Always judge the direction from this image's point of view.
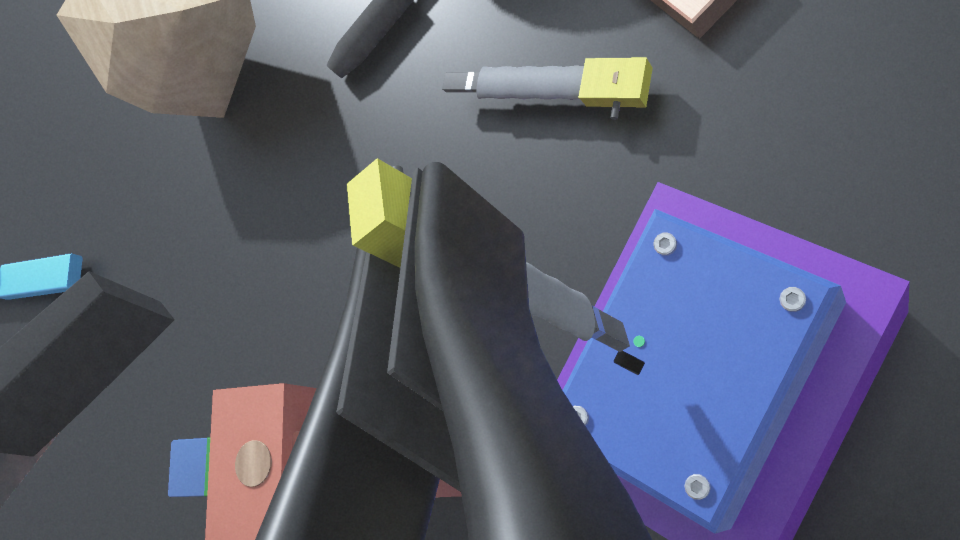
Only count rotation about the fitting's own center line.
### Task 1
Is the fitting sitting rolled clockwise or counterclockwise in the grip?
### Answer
clockwise
